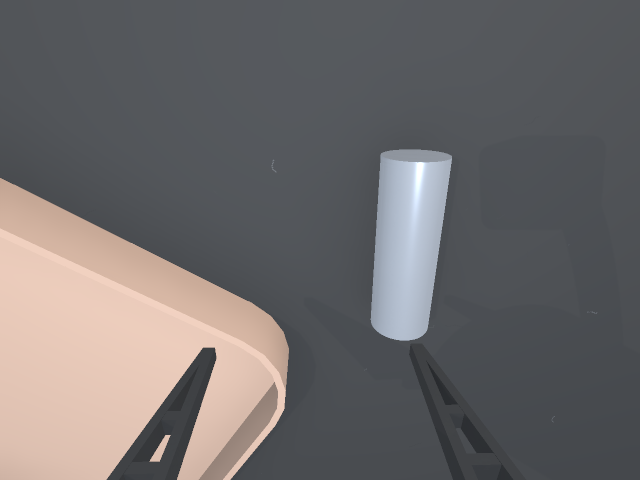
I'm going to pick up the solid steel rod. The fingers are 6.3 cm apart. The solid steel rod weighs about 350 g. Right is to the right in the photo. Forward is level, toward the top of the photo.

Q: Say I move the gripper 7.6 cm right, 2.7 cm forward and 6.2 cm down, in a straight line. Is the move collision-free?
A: No.

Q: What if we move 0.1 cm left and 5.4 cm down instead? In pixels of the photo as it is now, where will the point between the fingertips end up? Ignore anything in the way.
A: [309, 270]

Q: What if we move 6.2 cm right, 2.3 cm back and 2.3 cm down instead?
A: [462, 352]

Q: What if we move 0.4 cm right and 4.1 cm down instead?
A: [321, 284]

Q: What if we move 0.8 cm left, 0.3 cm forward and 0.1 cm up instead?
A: [287, 347]

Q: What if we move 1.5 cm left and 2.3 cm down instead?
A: [274, 310]

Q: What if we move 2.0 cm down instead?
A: [313, 314]

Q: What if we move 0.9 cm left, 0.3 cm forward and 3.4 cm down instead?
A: [290, 287]
